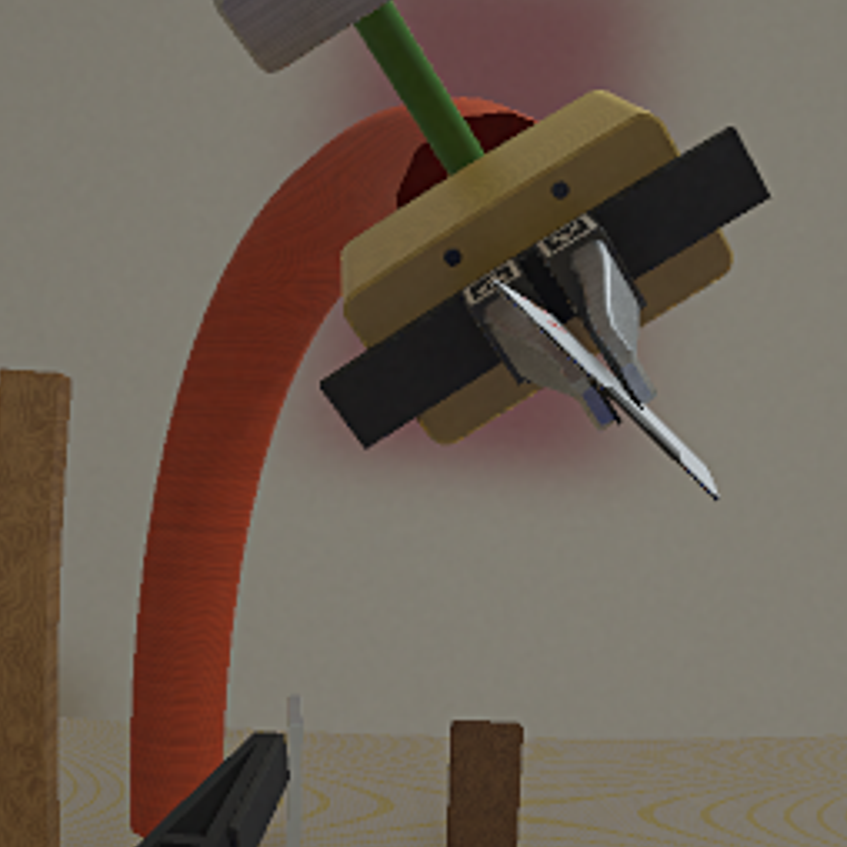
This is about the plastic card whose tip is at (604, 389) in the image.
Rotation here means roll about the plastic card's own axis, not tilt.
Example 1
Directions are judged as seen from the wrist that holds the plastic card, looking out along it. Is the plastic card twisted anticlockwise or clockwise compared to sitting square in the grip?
Clockwise

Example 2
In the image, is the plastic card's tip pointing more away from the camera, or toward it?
Toward
